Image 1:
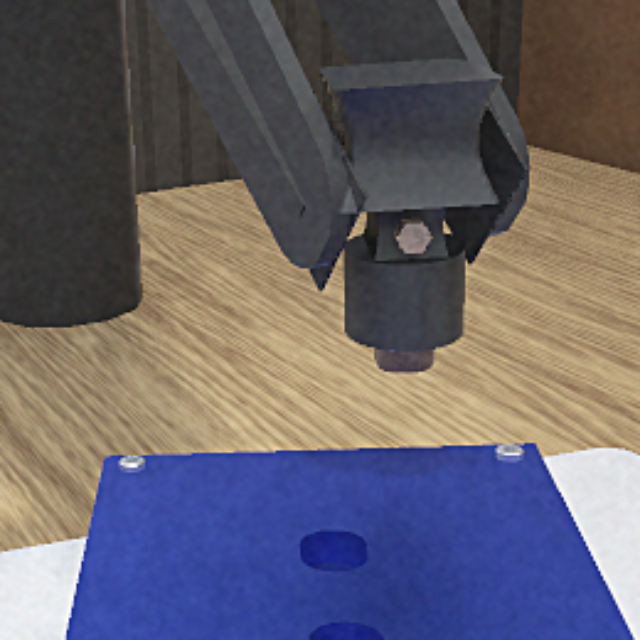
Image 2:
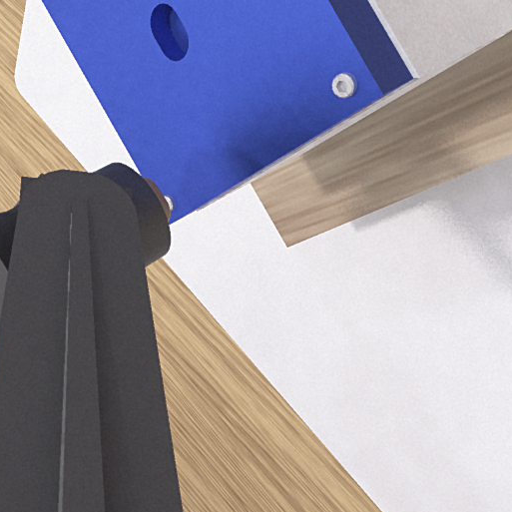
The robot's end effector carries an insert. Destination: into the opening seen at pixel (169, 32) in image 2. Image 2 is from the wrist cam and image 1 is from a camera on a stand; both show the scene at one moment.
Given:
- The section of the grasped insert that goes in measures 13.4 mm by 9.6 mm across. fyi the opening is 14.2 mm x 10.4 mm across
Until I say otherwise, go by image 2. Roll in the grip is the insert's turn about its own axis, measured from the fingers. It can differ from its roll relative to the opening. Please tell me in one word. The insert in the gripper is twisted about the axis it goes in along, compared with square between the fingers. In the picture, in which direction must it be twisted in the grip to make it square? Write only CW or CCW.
CCW

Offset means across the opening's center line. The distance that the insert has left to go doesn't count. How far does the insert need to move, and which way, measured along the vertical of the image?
36 mm toward the top

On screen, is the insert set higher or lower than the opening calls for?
lower

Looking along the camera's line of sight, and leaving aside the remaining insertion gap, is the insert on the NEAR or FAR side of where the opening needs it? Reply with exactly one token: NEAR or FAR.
FAR

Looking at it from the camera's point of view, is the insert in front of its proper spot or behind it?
behind
